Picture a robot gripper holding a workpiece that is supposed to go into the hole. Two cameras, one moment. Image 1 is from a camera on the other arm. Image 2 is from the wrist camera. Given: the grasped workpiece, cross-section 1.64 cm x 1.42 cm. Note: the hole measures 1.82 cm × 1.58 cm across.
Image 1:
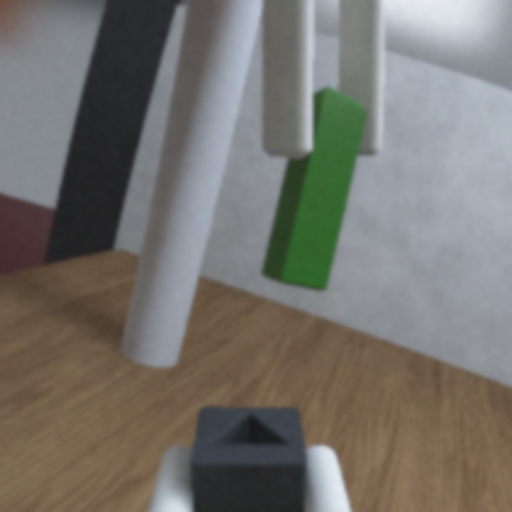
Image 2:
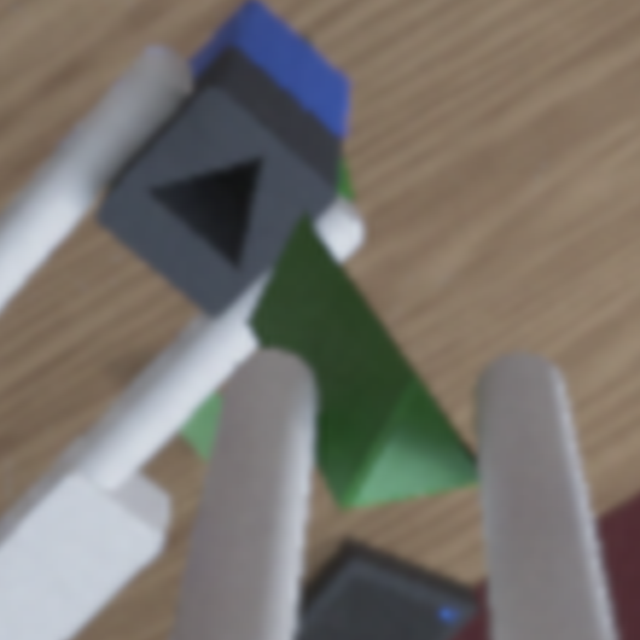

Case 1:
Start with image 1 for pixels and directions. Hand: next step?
Swing the workpiece's back end 12.3° left and 12.5° towards the camera, pivoting on its tip. Twist it 44.0° clockwise, as seen from its back end. Shift the workpiece 8.6 mm left and 13.0 mm towards the camera. Then slide it straight in.
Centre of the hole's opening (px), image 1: (249, 433)
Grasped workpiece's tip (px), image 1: (289, 284)
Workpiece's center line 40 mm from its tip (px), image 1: (327, 118)
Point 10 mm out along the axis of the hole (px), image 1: (249, 393)
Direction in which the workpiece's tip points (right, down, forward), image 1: [-0.22, 0.96, 0.17]
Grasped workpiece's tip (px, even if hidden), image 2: (305, 277)
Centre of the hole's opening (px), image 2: (214, 206)
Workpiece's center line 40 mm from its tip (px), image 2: (402, 432)
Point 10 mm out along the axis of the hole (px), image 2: (205, 232)
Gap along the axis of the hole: 31.9 mm
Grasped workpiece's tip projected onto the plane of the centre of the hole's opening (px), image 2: (319, 187)
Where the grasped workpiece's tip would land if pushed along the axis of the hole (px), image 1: (285, 409)
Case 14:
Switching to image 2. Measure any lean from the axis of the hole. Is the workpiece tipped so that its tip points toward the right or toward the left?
Its tip points toward the left.
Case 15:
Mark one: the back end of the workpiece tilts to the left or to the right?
right
